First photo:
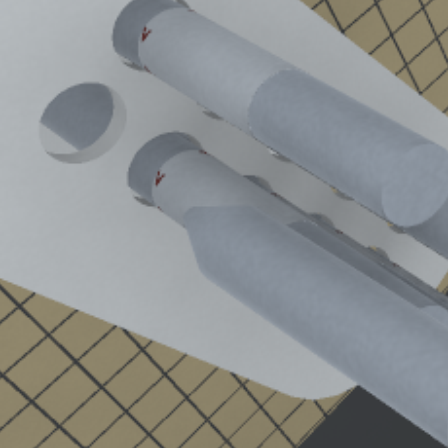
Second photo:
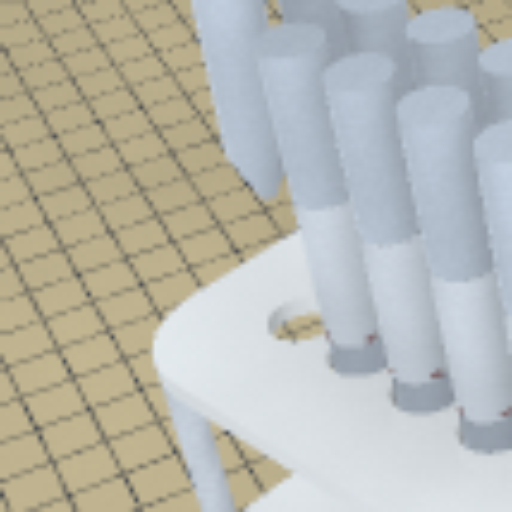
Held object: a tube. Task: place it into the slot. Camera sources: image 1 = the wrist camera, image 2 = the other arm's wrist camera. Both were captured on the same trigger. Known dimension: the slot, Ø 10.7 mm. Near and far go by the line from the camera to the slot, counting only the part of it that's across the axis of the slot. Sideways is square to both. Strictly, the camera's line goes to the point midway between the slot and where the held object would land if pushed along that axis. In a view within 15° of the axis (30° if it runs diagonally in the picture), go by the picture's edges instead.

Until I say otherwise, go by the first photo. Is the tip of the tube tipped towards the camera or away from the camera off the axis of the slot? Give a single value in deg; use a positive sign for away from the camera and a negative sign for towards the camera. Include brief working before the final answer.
Tip at [192, 215]
30 mm back along its center line: [360, 327]
If it were straight, that would be at [349, 328]
The difference has a component of 8.2 px away from the camera
At about 6.78 px/mm, that's 8.2 / 6.78 = 1.2 mm
Its back end leans asin(1.2 / 30) = 2° that way, so its tip points towards the camera
Final answer: -2
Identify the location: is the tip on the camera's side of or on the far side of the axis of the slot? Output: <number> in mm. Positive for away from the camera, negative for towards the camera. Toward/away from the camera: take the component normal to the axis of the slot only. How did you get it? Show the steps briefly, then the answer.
The first photo: tip at [192, 215], slot at [83, 123]
The second photo: tip at [268, 195], slot at [303, 318]
Let g be the gap along the axis, d the offset away from the first photo's camera, and s the offset downward in the first photo
s ≈ 1.4 mm
In the first photo it looks 15.4 mm out along the axis: 0.55 g + 0.84 d - 0.01 s = 15.4
In the second photo it looks 18.2 mm out along the axis: 0.8 g - 0.54 d - 0.25 s = 18.2
Solving: g = 24.7 mm, d = 2.2 mm
Final answer: 2.2
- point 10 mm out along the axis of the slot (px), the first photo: [123, 151]
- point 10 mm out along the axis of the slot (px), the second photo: [289, 265]
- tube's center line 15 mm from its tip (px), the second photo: [250, 107]
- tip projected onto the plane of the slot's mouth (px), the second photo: [303, 329]
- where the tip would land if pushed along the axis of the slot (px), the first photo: [88, 141]
